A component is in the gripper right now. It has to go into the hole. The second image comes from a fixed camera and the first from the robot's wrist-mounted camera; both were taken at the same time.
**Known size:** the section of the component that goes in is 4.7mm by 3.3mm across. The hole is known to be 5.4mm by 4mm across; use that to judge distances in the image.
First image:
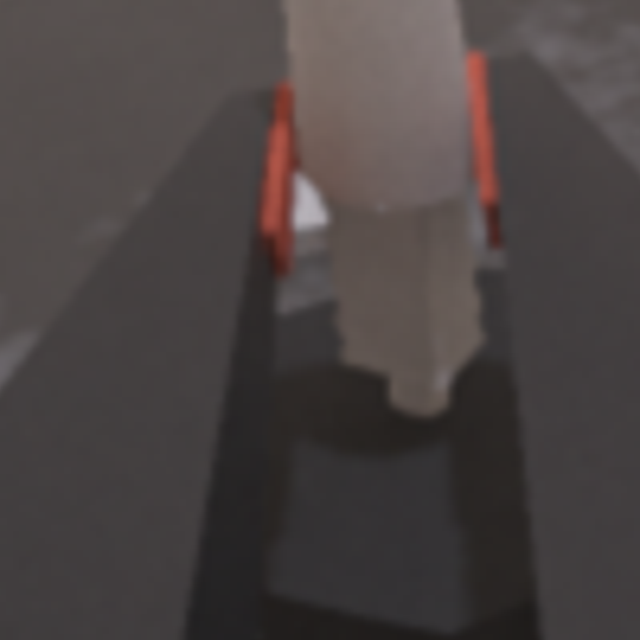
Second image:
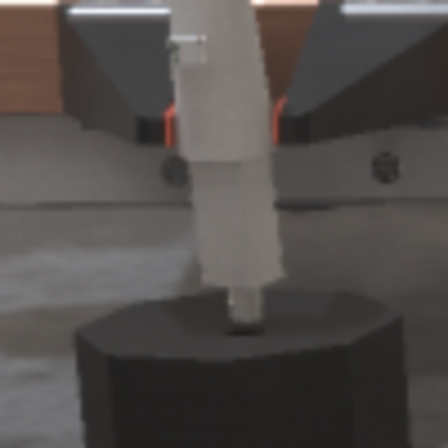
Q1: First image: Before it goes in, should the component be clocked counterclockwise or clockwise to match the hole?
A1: counterclockwise
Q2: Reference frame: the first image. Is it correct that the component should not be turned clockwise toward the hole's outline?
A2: Yes
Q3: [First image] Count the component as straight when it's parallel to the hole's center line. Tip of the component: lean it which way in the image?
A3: Right
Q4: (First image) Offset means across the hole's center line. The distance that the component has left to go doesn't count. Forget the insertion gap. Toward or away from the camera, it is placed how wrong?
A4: Too much toward the camera
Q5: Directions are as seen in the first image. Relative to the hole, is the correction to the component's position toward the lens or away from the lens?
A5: Away from the lens
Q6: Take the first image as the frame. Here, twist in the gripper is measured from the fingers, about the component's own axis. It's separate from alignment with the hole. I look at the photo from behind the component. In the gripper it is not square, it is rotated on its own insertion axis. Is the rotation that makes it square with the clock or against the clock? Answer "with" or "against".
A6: against
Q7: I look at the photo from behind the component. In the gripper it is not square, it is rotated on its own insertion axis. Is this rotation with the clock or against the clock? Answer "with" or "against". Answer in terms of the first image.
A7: with
